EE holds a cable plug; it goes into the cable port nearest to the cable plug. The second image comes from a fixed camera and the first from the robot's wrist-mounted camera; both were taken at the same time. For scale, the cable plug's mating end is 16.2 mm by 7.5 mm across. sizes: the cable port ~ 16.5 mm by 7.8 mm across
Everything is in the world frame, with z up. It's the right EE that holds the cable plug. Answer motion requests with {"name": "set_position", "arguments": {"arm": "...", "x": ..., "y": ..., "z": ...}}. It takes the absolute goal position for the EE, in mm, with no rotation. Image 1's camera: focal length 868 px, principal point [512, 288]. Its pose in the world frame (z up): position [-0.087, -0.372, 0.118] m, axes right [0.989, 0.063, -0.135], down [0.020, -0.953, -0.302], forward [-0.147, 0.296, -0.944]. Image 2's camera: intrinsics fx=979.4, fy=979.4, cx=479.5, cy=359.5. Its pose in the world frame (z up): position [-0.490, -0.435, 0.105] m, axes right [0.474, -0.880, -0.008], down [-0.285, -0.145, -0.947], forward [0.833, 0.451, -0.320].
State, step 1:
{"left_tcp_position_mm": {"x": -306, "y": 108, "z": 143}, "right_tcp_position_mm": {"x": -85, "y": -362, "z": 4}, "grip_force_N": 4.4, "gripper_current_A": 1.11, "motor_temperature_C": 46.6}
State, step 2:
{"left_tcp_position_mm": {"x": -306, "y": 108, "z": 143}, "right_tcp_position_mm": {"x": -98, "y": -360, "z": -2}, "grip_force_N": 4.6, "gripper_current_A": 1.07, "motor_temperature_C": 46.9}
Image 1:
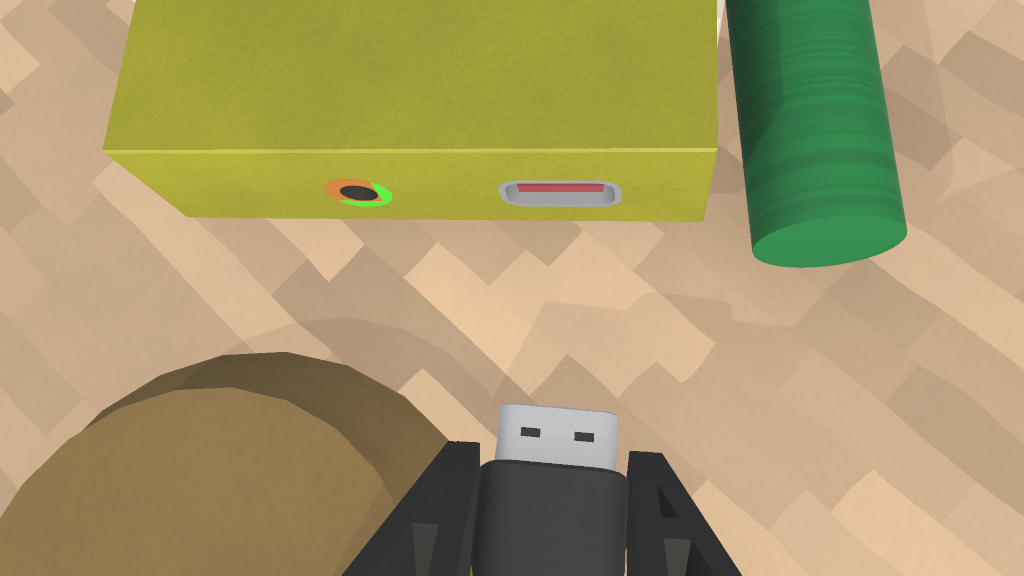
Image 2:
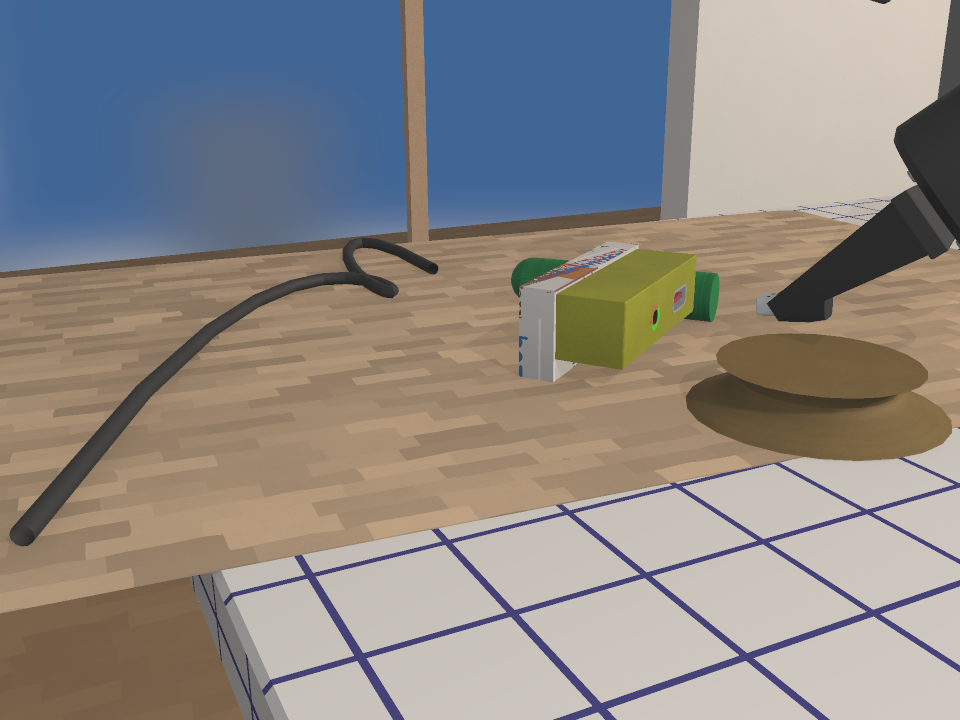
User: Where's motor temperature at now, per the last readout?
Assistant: 46.9 C
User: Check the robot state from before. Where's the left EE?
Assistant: {"x": -306, "y": 108, "z": 143}
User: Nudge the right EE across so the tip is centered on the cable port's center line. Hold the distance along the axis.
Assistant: {"name": "set_position", "arguments": {"arm": "right", "x": -100, "y": -360, "z": -3}}
